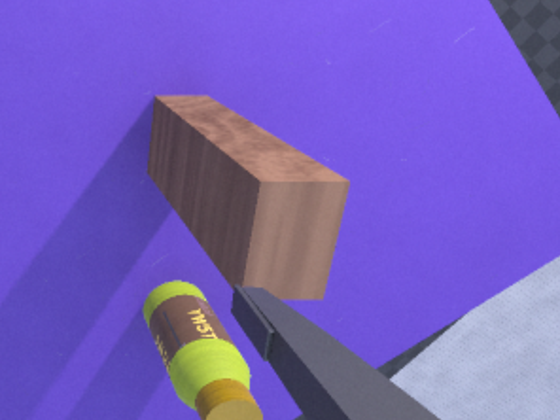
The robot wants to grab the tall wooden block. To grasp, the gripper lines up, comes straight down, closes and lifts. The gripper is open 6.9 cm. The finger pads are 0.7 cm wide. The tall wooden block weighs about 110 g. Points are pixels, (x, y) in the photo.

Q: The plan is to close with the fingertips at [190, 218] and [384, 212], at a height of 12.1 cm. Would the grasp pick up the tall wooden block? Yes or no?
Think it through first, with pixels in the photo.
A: Way in: clear.
The fingers overlap it by 0.8 cm from their tips.
Width at the pads: 2.9 cm
Once gripped, the pads press on it head-on.
Weight: about 110 g
Center of mass: [220, 175], 0.7 cm horizontally from the middle of where it's gripped
The pads can hold that.
Answer: Yes
